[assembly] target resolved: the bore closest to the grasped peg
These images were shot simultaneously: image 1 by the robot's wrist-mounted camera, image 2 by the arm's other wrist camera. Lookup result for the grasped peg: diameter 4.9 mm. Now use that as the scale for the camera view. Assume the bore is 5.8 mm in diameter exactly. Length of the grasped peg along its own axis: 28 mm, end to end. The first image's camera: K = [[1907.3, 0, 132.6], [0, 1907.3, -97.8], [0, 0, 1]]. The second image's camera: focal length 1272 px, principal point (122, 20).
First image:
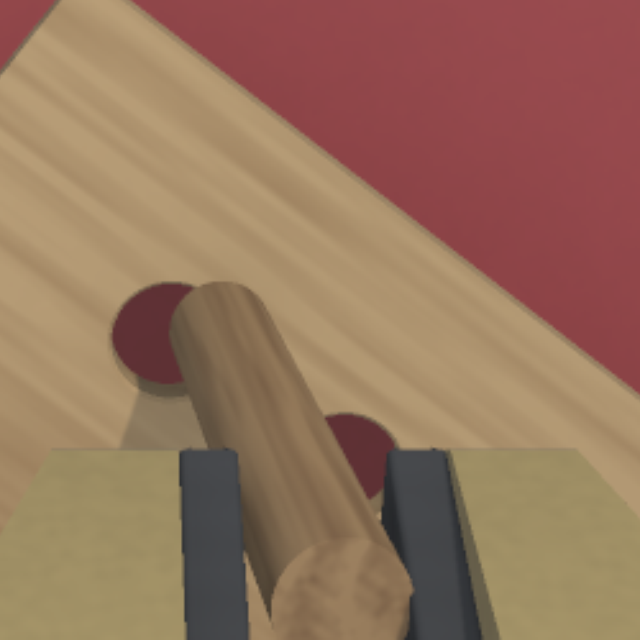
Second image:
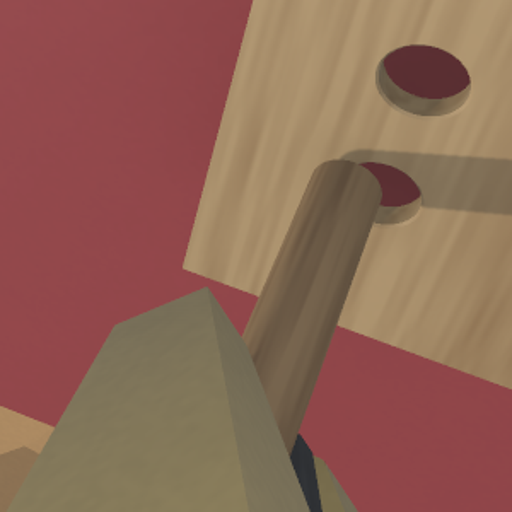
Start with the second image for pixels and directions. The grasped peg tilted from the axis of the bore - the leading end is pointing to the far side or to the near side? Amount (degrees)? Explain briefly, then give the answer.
Leading end at (346, 188)
10 mm back along its center line: (306, 288)
If it were straight, that would be at (314, 298)
The difference has a component of 6.0 px to the near side
At about 10.48 px/mm, that's 6.0 / 10.48 = 0.6 mm
Its rear end leans asin(0.6 / 10) = 3° that way, so its leading end points to the far side
=> 3° to the far side
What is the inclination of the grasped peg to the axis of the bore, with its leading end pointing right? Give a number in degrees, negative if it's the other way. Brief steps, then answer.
Leading end at (346, 188)
10 mm back along its center line: (306, 288)
If it were straight, that would be at (314, 298)
The difference has a component of 9.8 px left
At about 16.39 px/mm, that's 9.8 / 16.39 = 0.6 mm
Its rear end leans asin(0.6 / 10) = 3° that way, so its leading end points right
=> 3
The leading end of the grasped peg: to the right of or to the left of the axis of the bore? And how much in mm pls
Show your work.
Leading end at (346, 188), bore at (378, 195)
Gap along the axis ≈ 1.5 mm
Pushed straight in, it lands at (350, 173)
Its miss has a component of 33.0 px left
Scale that way ≈ 14.81 px/mm
Offset = 33.0 / 14.81 = 2.2 mm
=> 2.2 mm left
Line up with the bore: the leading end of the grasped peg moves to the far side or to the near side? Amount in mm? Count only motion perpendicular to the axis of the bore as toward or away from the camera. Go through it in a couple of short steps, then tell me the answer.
The second image: leading end at (346, 188), bore at (378, 195)
The first image: leading end at (220, 330), bore at (170, 342)
Let g be the gap along the axis, d the offset away from the second image's camera, and s the offset to the right in the second image
s ≈ -2.2 mm
In the second image it looks 0.1 mm out along the axis: 0.71 g + 0.71 d + 0.01 s = 0.1
In the first image it looks -0.3 mm out along the axis: 0.36 g - 0.61 d + 0.7 s = -0.3
Solving: g = 1.4 mm, d = -1.2 mm
=> 1.2 mm to the far side
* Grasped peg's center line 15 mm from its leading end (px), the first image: (275, 456)
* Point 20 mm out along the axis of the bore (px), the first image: (193, 530)
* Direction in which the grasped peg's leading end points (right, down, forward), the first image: [-0.10, -0.12, 0.99]
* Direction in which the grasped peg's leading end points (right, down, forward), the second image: [0.38, -0.52, 0.76]
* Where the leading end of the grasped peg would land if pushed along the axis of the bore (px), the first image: (218, 320)
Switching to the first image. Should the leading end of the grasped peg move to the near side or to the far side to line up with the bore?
Far side
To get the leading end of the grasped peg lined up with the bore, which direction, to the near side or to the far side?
Far side
